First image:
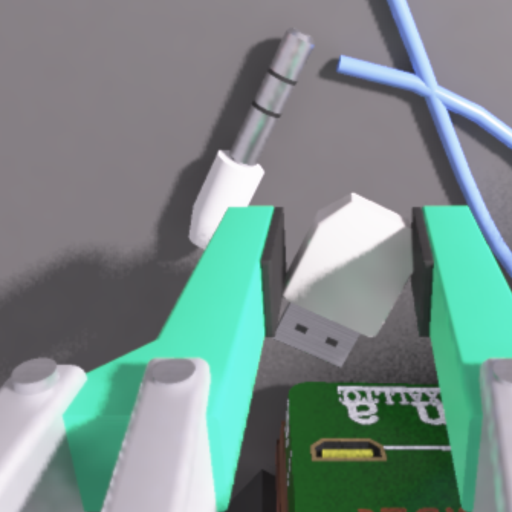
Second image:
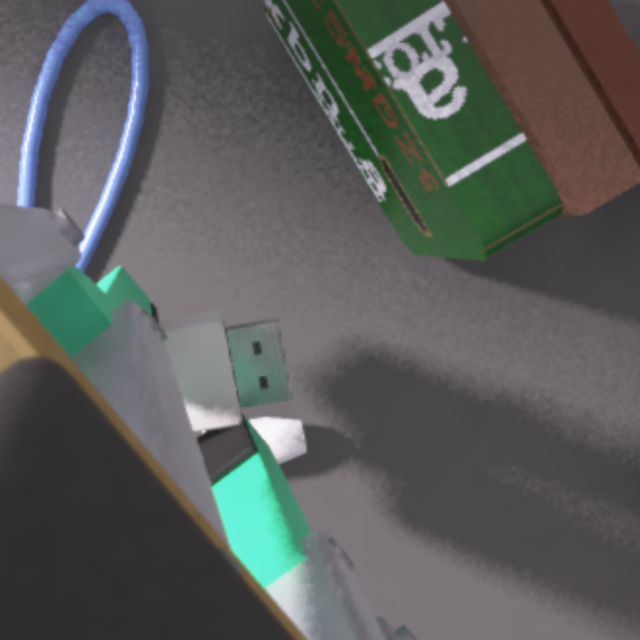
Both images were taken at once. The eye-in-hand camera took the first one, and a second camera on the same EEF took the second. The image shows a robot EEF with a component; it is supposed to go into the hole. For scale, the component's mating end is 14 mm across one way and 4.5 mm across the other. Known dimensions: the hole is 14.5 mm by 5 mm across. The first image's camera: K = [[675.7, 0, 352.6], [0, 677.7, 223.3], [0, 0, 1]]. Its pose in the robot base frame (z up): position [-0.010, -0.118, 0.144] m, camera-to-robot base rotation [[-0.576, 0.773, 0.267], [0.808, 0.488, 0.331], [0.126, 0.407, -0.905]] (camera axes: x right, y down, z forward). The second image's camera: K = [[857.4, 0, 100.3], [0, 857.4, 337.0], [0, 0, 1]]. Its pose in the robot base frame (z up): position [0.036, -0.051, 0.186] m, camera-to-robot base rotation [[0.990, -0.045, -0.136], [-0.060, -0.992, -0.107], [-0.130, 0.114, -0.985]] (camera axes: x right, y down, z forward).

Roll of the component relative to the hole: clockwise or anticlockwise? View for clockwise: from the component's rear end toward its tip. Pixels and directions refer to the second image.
Clockwise
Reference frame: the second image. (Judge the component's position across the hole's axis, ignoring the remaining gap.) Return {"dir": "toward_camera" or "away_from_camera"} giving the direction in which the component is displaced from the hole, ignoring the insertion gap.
{"dir": "toward_camera"}
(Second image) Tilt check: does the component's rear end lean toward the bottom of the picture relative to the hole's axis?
No
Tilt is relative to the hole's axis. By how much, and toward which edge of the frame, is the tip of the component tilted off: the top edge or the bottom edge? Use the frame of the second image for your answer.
21° toward the bottom edge
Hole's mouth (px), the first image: (347, 449)
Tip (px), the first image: (306, 347)
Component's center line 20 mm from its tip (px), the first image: (355, 258)
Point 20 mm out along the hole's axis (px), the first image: (358, 374)
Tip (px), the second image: (284, 357)
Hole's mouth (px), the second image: (403, 196)
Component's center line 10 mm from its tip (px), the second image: (226, 367)
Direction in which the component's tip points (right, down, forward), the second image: [0.97, -0.18, -0.18]
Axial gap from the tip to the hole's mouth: 32 mm
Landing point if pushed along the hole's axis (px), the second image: (453, 258)
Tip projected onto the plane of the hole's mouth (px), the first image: (293, 477)
